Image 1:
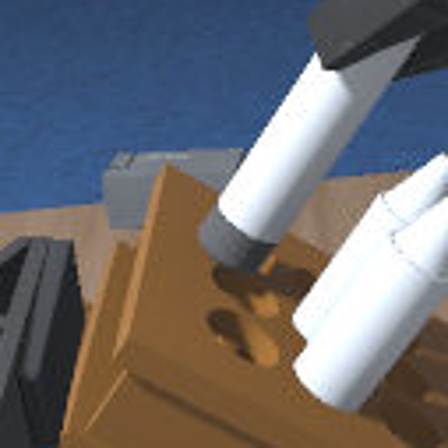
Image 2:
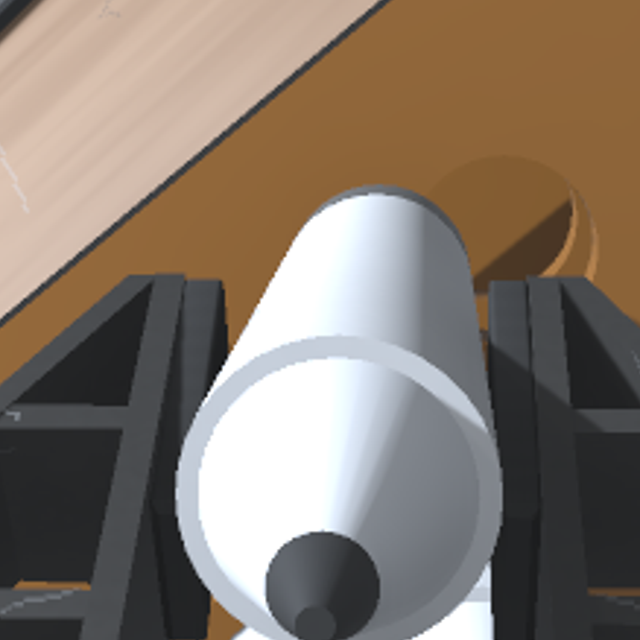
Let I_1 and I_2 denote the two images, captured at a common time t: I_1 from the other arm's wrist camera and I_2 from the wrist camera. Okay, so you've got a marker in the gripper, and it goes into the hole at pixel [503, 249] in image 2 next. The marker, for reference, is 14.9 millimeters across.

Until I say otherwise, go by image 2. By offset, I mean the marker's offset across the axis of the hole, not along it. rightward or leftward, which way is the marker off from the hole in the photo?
leftward
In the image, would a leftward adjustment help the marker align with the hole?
No
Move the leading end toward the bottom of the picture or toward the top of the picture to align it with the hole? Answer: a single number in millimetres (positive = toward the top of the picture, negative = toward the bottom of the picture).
1.9
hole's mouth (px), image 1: (246, 249)
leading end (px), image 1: (226, 254)
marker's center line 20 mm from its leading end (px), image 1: (278, 176)
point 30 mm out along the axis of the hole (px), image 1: (323, 136)
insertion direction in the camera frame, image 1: [-0.53, 0.78, 0.34]
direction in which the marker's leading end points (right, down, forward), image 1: [-0.53, 0.78, 0.34]
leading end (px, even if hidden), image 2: (379, 273)
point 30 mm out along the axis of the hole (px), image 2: (520, 307)
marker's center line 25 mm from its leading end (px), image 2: (370, 323)
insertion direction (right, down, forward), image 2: [0.04, -0.11, 0.99]
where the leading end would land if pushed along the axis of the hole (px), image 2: (379, 271)
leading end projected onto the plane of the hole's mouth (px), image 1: (225, 256)
